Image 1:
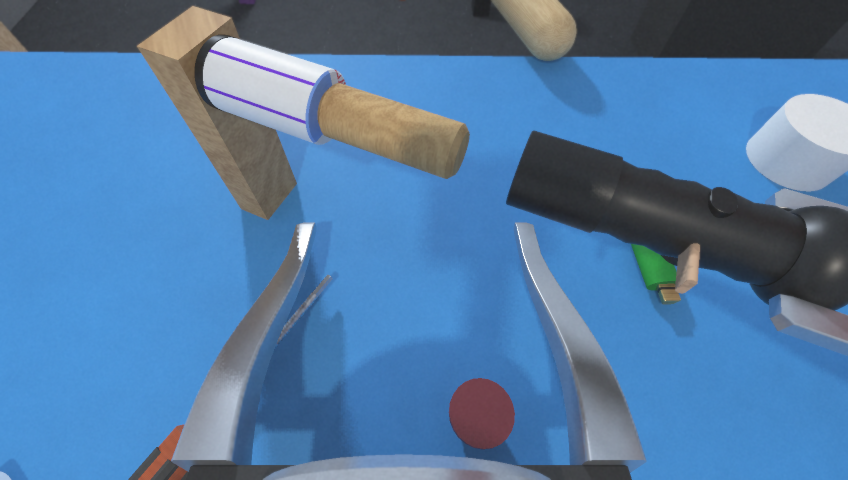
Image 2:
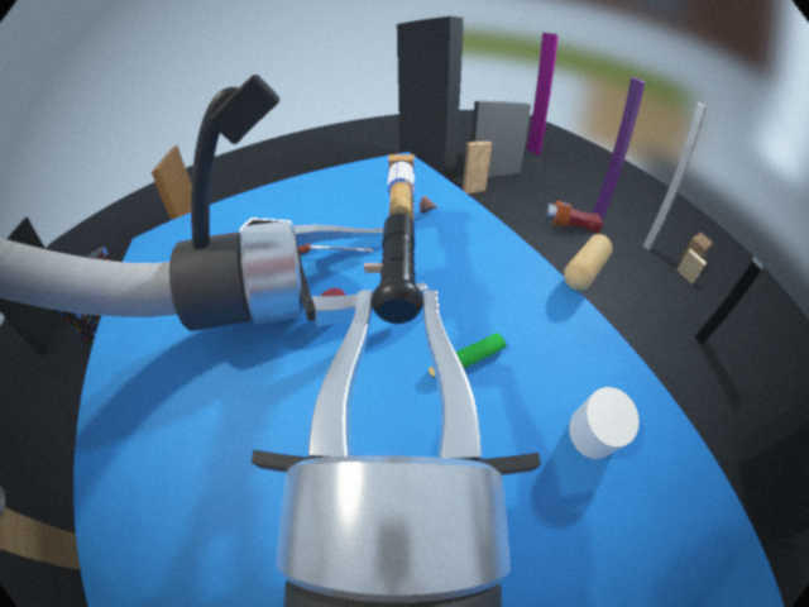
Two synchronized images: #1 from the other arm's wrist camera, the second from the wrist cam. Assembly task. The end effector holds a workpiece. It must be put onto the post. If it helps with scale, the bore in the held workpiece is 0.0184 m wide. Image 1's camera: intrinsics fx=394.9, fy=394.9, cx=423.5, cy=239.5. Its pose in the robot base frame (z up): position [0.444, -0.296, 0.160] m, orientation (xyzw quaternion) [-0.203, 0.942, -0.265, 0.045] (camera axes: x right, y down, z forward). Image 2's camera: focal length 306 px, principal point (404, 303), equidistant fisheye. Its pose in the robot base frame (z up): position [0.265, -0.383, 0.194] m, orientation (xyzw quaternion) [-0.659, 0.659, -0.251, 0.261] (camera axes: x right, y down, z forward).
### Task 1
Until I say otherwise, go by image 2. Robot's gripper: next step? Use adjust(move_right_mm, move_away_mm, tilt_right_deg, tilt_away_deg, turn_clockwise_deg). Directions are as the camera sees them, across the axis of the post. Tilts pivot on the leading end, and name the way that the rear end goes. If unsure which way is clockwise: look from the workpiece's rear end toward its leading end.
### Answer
adjust(0.2, 2.2, 0, 1, 0)
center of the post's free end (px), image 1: (461, 153)
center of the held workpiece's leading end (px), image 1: (518, 167)
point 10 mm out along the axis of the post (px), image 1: (493, 164)
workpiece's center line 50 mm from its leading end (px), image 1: (704, 227)
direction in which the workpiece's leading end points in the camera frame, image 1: [-0.92, -0.35, 0.20]
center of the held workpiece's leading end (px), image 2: (399, 225)
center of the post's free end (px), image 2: (399, 215)
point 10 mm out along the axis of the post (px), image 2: (399, 222)
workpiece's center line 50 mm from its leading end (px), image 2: (398, 272)
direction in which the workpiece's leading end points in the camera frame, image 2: [0.00, -0.73, 0.68]
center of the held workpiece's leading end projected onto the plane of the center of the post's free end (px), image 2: (399, 213)
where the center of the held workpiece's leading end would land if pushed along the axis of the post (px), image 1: (462, 148)
